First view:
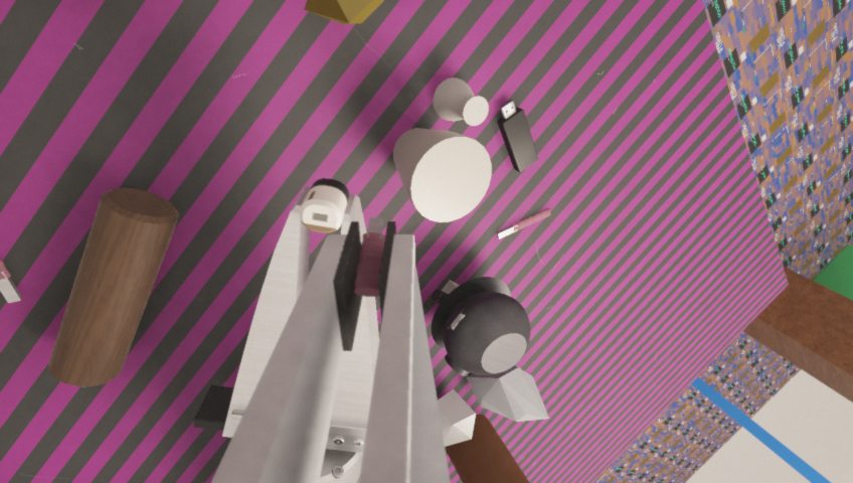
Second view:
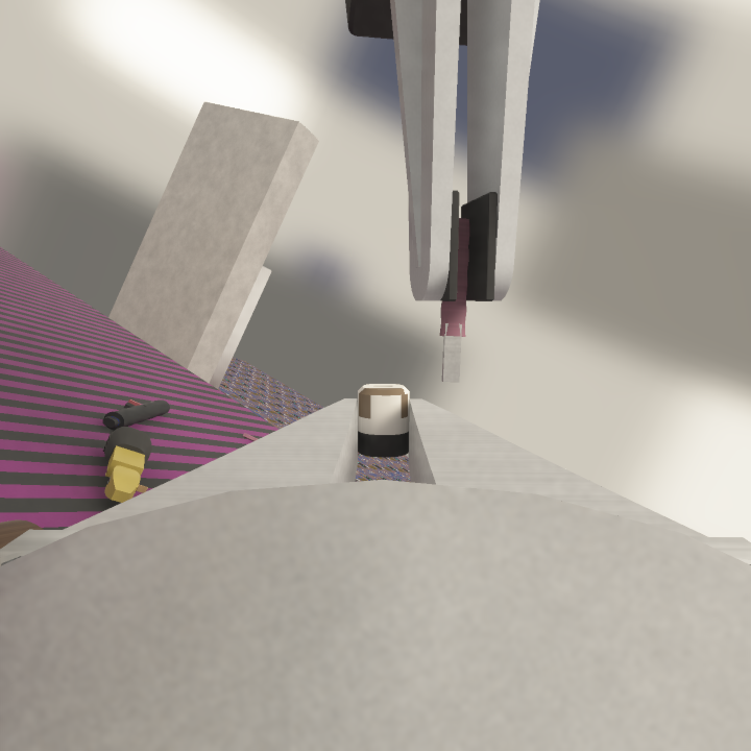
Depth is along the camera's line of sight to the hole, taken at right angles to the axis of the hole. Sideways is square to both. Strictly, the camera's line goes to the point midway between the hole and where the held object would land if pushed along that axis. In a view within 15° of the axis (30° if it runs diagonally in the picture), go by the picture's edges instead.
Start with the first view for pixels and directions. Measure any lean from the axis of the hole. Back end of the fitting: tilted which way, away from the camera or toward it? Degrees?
Toward the camera, 8°
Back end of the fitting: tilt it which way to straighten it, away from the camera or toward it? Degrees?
Away from the camera, 8°
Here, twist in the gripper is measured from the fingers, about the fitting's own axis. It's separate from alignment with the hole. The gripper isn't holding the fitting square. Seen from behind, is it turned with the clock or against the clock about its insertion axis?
It's turned with the clock.
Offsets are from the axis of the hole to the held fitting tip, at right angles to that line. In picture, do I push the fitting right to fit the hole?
No
